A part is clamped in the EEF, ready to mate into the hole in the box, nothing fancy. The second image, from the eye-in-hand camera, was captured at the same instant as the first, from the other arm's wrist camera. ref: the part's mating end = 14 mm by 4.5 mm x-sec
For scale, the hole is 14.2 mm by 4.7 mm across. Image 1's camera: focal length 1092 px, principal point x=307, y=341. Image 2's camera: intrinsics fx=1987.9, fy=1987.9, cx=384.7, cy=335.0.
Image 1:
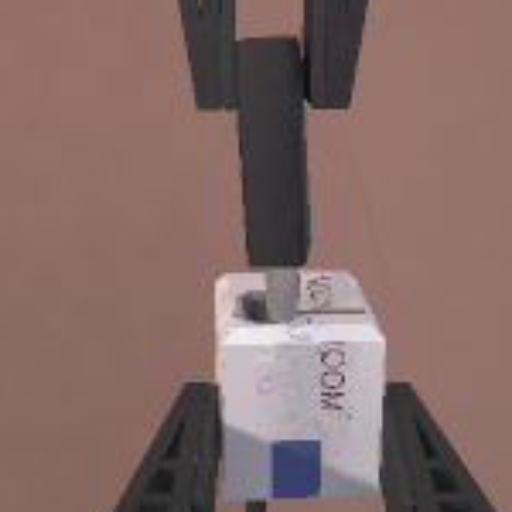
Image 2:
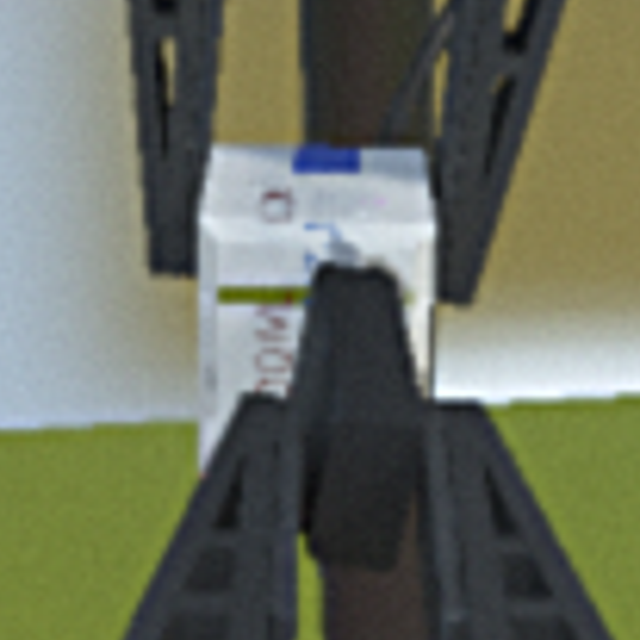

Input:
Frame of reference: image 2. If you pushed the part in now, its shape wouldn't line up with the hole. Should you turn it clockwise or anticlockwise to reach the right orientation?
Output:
Turn it anticlockwise.

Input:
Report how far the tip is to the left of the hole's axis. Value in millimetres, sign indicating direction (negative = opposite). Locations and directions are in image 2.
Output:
4.0

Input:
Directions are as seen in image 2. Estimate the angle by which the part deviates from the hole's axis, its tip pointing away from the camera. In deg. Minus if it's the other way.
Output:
-4

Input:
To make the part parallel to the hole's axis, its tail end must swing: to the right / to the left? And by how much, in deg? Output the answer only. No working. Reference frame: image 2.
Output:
Left, 3°

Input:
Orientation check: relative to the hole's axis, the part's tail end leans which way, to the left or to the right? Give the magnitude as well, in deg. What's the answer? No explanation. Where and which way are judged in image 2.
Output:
Right, 3°

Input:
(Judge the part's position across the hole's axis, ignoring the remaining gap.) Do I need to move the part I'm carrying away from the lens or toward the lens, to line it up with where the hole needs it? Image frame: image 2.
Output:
I need to move it away from the lens.

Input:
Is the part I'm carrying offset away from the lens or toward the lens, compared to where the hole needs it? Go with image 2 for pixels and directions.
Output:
It's offset toward the lens.

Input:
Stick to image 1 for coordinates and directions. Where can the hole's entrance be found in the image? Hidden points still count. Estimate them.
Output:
x=256, y=307

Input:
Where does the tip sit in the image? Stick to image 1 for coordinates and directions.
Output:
x=284, y=309

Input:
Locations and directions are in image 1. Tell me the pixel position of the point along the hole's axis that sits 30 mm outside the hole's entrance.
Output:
x=256, y=124

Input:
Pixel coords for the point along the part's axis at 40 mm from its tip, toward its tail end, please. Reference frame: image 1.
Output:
x=268, y=55

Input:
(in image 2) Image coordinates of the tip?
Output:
x=337, y=298

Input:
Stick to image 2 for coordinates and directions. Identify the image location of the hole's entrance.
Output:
x=374, y=323

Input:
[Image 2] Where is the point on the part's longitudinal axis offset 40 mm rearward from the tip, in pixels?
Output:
x=364, y=482

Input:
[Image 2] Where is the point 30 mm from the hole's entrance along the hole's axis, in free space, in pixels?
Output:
x=381, y=439

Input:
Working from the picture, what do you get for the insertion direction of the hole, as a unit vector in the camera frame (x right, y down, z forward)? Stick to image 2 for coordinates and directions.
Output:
[-0.03, -0.38, 0.93]

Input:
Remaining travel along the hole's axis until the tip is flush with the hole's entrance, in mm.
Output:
0.6 mm

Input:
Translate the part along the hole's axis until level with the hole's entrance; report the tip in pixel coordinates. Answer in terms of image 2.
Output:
x=337, y=296

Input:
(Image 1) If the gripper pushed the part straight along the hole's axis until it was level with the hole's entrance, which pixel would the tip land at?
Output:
x=284, y=313

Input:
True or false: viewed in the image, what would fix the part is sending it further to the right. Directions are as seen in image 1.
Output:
False

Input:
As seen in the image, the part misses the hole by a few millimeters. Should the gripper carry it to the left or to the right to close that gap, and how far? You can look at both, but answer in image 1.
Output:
To the left, 4.5 mm

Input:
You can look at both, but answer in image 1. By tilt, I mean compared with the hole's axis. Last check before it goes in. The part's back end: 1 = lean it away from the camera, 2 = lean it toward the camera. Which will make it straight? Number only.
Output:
2
